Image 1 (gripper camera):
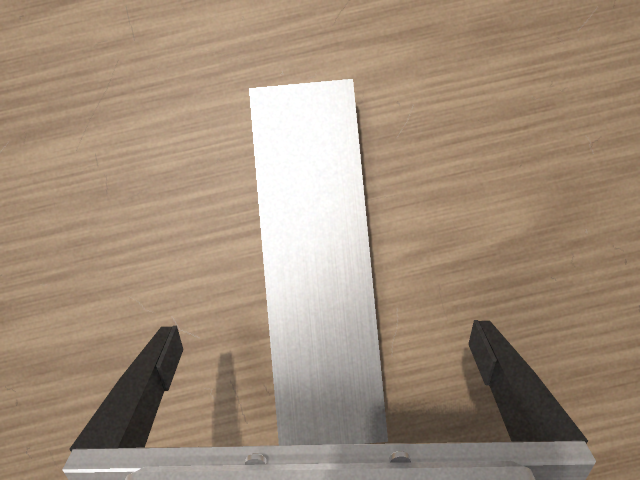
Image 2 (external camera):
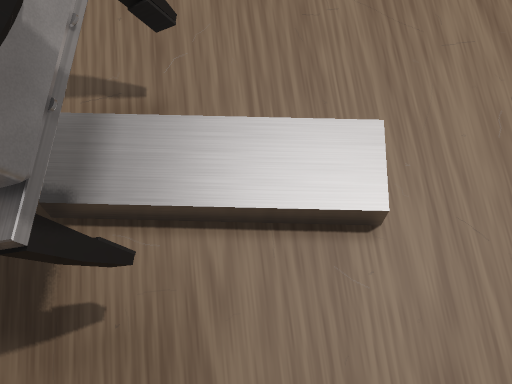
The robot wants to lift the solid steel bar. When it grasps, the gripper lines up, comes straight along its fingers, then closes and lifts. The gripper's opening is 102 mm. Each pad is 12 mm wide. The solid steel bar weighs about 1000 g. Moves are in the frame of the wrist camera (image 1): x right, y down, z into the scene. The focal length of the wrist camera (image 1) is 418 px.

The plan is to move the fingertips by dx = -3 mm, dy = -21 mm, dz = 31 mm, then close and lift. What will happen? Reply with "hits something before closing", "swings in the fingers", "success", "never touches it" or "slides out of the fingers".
success
